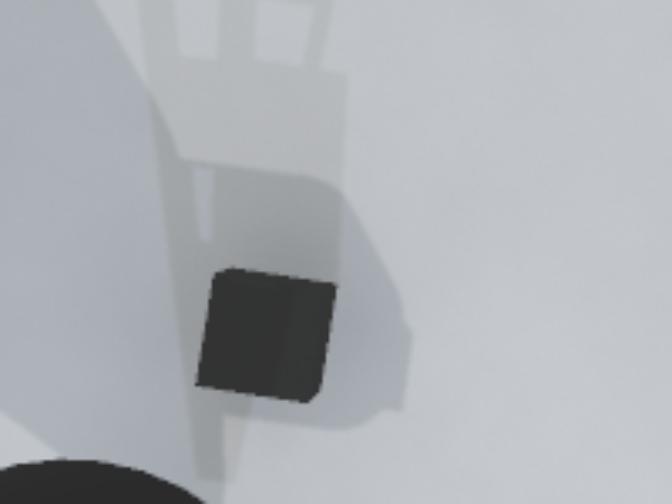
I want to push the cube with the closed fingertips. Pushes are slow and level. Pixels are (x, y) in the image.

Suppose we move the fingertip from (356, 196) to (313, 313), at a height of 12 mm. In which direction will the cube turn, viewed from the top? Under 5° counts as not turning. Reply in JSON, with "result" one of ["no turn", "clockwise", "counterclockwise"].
{"result": "clockwise"}
